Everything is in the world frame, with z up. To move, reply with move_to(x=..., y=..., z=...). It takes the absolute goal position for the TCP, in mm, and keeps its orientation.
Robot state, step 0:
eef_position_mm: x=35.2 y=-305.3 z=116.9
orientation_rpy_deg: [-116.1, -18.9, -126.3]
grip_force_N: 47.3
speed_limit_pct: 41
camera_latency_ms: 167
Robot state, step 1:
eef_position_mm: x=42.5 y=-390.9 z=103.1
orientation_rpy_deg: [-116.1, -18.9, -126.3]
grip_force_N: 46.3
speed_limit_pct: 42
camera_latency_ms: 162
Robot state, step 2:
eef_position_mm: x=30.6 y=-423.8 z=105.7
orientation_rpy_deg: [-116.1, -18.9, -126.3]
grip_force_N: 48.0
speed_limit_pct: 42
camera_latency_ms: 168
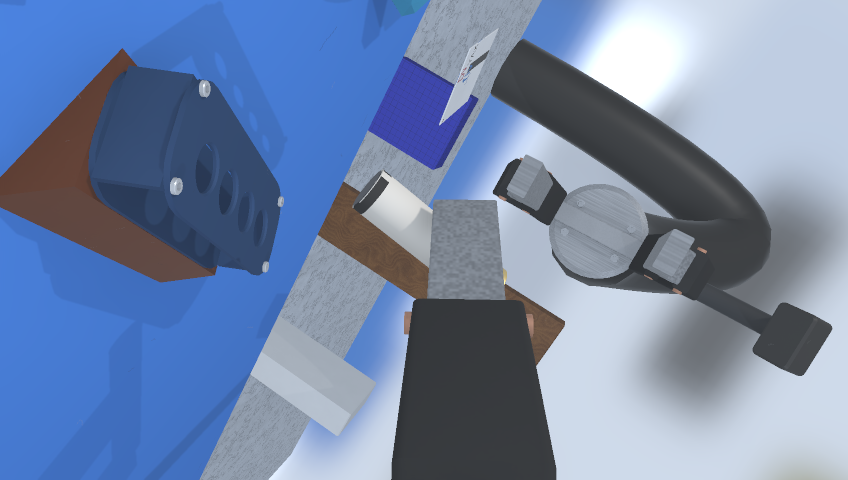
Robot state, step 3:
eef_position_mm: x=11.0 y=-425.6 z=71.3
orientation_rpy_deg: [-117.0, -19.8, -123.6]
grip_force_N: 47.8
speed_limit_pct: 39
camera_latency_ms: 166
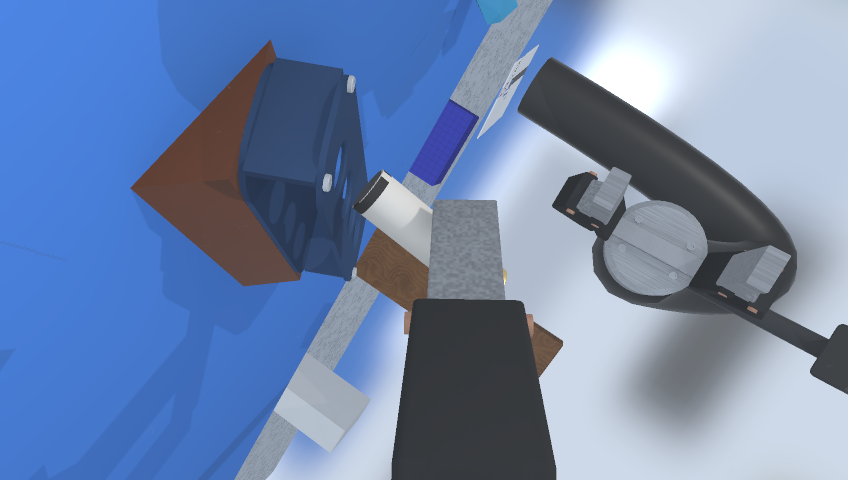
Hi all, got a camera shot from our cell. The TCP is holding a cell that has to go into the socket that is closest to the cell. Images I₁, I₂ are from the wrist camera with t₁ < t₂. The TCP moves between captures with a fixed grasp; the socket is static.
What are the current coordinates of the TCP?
x=11.0 y=-425.6 z=71.3
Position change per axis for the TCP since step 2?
x=-19.6 y=-1.8 z=-34.4
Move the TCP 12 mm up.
move_to(x=11.0, y=-425.6, z=83.3)
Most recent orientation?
[-117.0, -19.8, -123.6]
